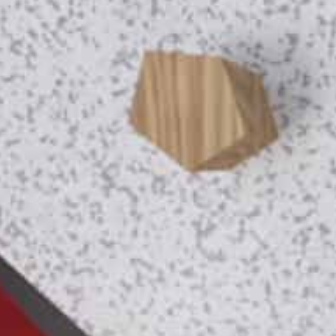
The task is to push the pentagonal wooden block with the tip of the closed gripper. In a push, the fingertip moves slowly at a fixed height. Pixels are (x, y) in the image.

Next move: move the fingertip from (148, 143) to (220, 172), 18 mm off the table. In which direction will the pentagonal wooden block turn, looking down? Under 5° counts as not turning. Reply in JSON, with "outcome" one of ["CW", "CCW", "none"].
{"outcome": "CCW"}

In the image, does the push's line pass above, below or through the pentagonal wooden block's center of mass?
Below it

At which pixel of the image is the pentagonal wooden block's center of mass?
(210, 113)
